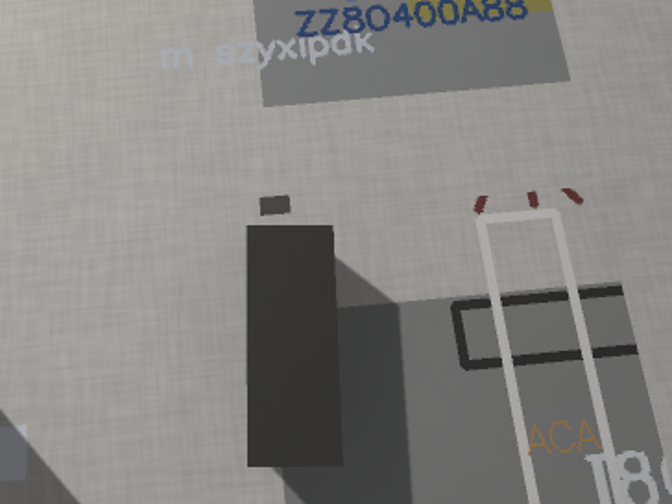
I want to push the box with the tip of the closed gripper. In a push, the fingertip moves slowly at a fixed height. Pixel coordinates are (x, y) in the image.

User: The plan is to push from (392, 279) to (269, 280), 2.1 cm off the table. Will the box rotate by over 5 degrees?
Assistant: Yes
